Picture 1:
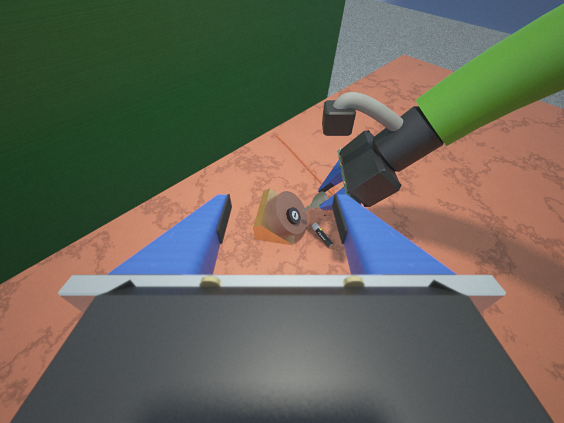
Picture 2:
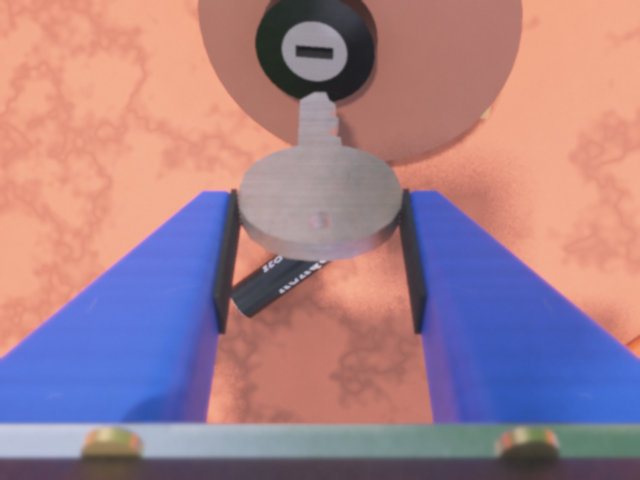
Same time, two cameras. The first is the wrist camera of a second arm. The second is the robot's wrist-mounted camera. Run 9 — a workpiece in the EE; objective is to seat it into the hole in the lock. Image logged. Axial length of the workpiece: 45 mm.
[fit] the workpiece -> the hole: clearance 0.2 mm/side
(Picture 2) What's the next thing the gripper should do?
Tilt the workpiece's back end 7° to the left and 8° further from the camera, pivoting on its tip. Shift the workpiece 3.6 mm to the left and 1.4 mm nearer to the camera. Then guide it straight in.
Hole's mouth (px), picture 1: x=295, y=215
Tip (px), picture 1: x=302, y=211
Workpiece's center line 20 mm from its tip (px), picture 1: x=312, y=204
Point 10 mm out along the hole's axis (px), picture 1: x=300, y=213
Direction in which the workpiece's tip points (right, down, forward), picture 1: [-0.64, 0.48, 0.61]
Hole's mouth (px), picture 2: x=314, y=52
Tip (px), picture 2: x=319, y=98
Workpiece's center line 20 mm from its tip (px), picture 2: x=319, y=155
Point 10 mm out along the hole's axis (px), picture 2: x=306, y=79
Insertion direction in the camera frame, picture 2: [0.16, -0.73, 0.67]
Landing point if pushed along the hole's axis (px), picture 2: x=329, y=63
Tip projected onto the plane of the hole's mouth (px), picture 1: x=296, y=214
